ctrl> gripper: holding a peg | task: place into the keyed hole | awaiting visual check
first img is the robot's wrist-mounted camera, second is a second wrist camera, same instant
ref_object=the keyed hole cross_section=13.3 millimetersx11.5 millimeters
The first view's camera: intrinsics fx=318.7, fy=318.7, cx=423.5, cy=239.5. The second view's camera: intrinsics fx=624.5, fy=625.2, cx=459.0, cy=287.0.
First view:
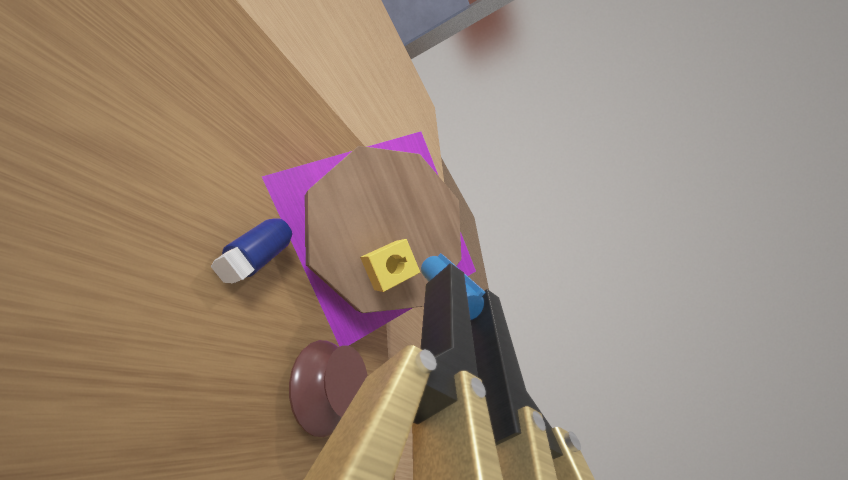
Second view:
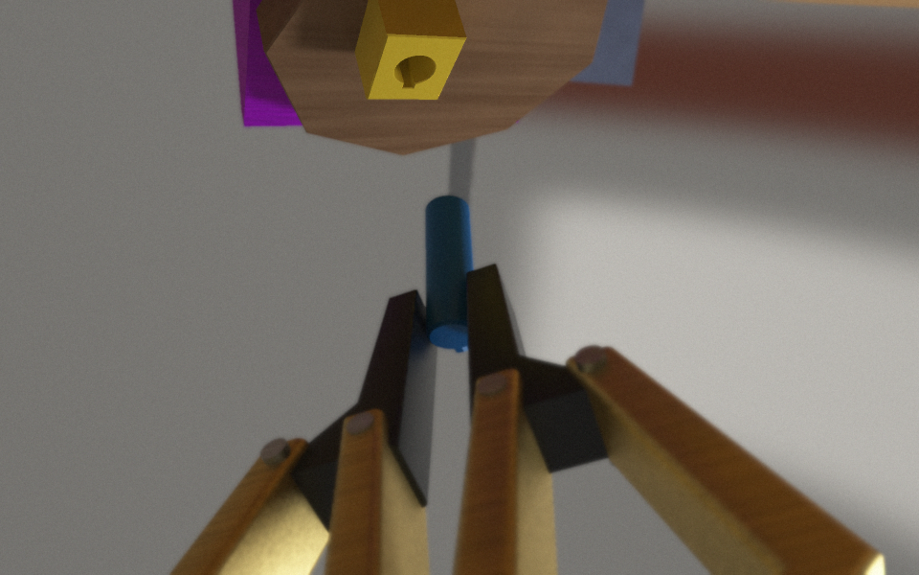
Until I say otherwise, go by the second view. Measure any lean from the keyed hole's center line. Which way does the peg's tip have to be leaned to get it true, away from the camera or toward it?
Toward
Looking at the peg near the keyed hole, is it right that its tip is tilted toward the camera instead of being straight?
No
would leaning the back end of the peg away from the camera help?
yes
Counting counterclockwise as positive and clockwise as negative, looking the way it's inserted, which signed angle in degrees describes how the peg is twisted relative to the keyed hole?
34°
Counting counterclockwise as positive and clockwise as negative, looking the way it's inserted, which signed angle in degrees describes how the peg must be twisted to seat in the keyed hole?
-34°
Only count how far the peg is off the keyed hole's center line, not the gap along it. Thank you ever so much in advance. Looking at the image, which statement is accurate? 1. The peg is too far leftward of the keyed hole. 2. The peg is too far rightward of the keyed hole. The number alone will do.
1
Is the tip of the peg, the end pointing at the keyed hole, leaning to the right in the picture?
Yes
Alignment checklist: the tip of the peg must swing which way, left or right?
left
